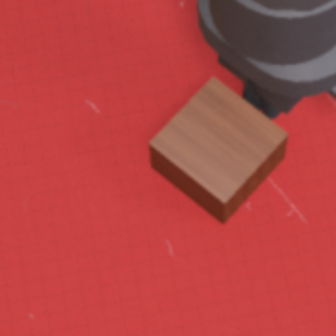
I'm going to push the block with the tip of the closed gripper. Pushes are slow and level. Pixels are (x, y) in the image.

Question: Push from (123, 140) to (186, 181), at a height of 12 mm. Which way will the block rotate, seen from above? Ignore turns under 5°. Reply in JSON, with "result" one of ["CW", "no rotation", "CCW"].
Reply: {"result": "CCW"}
